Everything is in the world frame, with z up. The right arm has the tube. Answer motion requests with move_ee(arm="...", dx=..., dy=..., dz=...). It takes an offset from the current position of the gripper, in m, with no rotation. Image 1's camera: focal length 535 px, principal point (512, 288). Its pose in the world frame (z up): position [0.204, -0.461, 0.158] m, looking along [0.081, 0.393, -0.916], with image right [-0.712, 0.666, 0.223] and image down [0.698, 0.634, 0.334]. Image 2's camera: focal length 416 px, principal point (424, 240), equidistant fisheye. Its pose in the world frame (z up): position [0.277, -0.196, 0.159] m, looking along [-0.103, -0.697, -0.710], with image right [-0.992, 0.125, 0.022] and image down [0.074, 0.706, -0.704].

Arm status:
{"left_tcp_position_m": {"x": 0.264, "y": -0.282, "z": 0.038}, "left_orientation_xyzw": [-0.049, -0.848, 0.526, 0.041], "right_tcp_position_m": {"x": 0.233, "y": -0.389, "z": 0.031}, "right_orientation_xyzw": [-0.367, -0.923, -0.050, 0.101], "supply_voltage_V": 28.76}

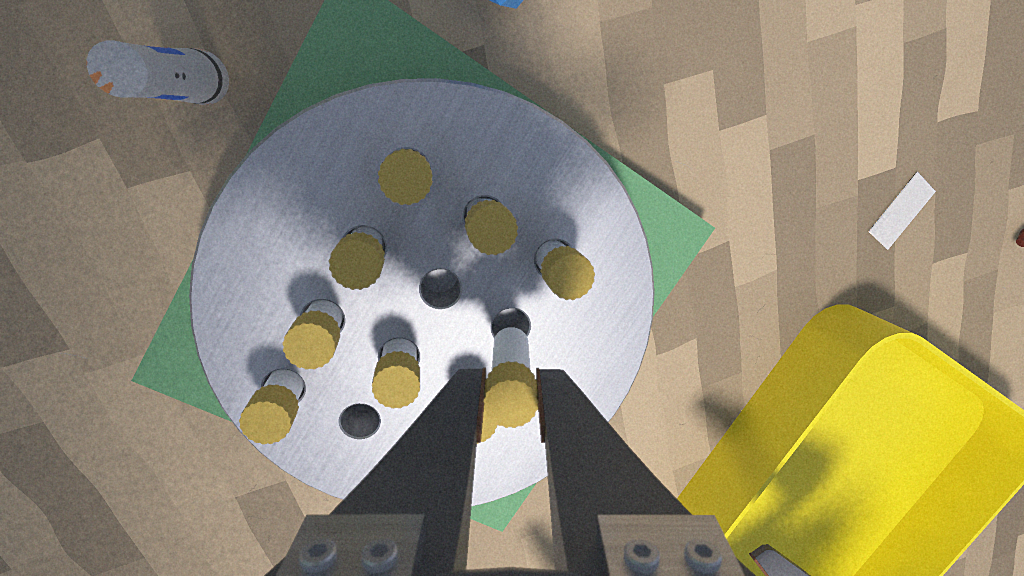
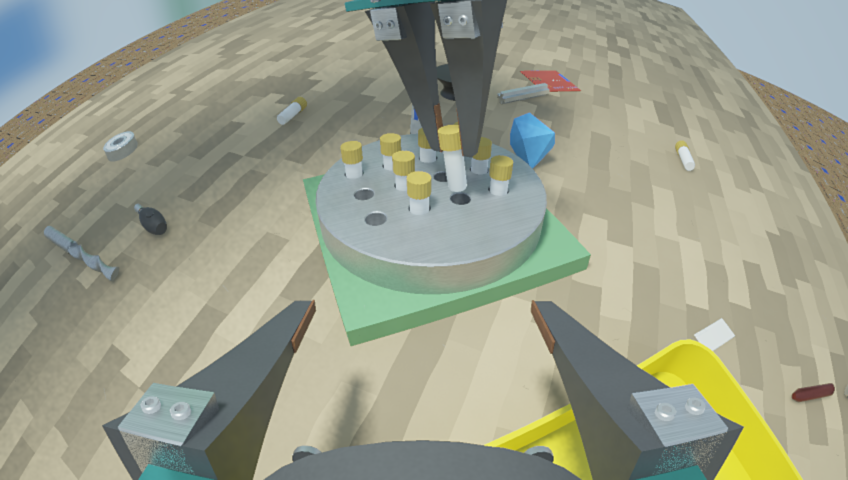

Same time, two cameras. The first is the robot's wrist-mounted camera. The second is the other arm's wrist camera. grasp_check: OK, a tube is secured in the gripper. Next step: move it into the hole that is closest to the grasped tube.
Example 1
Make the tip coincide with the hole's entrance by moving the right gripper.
move_ee(arm="right", dx=-0.002, dy=0.000, dz=-0.008)

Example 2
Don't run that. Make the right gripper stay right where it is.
move_ee(arm="right", dx=0.000, dy=0.000, dz=0.000)
